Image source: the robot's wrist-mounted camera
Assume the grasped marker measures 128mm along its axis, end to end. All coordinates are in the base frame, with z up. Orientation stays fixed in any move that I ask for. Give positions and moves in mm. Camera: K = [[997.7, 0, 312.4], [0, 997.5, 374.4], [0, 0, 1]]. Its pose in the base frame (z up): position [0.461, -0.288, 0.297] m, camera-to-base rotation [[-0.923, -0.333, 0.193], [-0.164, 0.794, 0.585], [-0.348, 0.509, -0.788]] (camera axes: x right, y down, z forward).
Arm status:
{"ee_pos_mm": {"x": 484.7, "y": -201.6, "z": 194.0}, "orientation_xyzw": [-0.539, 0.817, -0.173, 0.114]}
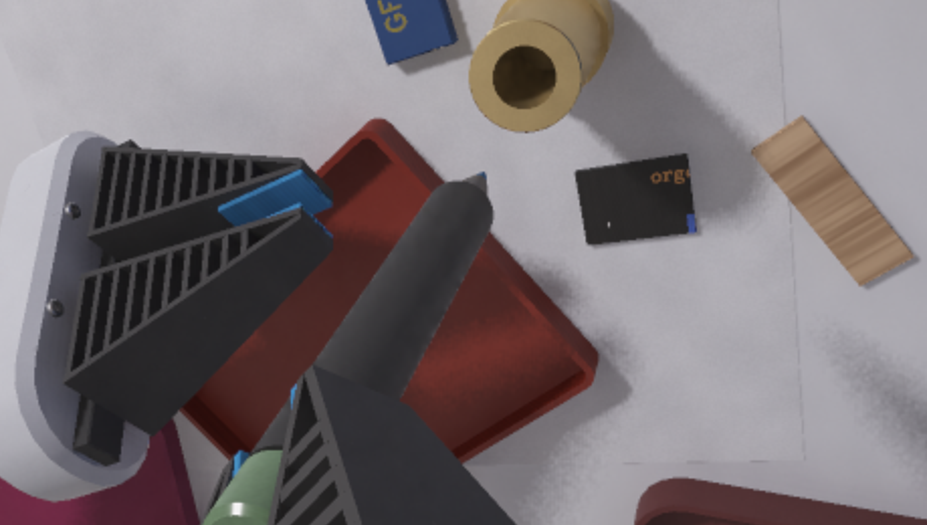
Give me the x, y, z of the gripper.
{"x": 484.7, "y": -201.6, "z": 194.0}
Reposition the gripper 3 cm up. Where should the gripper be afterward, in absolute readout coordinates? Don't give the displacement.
{"x": 484.7, "y": -201.6, "z": 224.0}
